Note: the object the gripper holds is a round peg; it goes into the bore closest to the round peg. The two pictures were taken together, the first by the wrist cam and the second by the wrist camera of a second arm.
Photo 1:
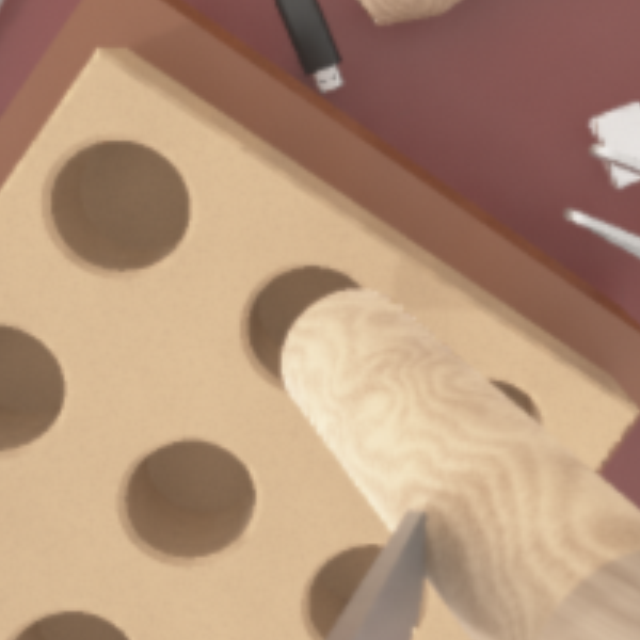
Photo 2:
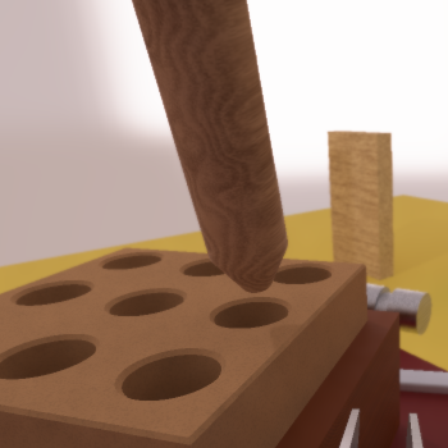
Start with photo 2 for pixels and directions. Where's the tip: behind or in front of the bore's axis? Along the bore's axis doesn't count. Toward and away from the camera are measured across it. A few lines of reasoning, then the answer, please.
Photo 2: tip at [257, 283], bore at [251, 311]
Photo 1: tip at [325, 328], bore at [312, 329]
Let g be the gap along the axis, d the offset away from photo 2's camera, and s the offset to the right in photo 2
s ≈ 3.6 mm
In photo 2 it looks 11.2 mm out along the axis: 0.93 g + 0.37 d = 11.2
In photo 1 it looks 2.7 mm across the axis (right is positive): -1.0 d - 0.07 s = 2.7
Solving: g = 13.2 mm, d = -3.0 mm
So: In front

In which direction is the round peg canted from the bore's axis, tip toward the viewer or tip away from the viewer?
Away
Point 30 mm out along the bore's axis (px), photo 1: [308, 362]
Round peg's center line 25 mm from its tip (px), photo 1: [361, 366]
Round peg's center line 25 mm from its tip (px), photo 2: [245, 232]
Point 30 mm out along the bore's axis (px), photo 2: [243, 242]
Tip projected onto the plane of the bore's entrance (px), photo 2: [260, 313]
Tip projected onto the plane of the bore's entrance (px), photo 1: [326, 315]
